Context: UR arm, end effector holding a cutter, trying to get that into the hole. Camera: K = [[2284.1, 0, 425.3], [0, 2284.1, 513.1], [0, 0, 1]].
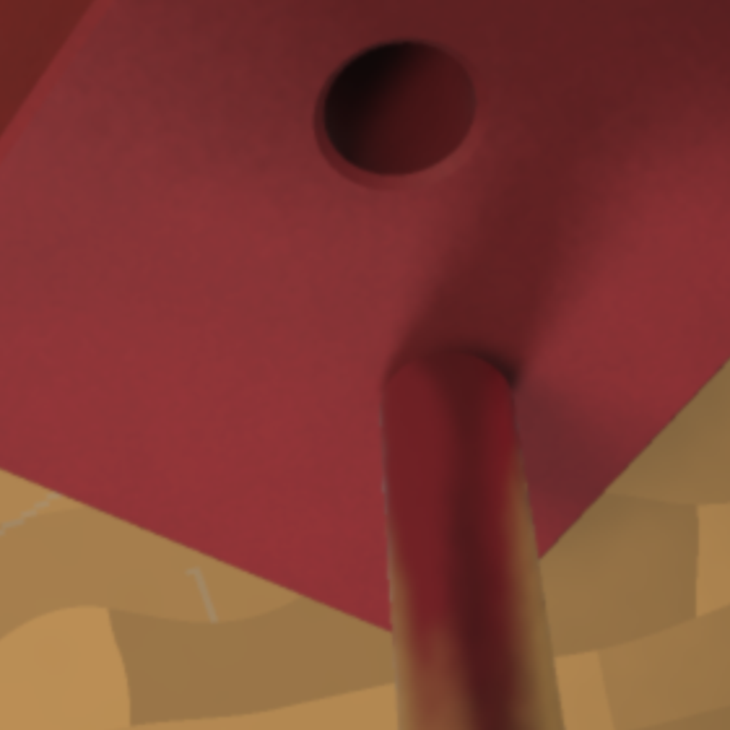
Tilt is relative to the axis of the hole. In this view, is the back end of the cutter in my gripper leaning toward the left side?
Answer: Yes

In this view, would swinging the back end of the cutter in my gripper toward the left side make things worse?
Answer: Yes

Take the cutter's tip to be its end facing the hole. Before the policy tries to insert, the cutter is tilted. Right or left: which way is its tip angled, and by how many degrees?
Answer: Right, 4 degrees

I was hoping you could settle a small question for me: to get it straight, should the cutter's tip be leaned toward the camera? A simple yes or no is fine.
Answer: Yes

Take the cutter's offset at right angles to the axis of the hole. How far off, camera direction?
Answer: 26.0 mm too far from the camera.

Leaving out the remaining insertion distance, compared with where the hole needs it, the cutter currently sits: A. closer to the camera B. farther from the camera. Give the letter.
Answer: B

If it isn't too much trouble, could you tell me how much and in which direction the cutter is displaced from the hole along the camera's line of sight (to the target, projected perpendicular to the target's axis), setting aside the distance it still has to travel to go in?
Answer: 26.0 mm away from the camera
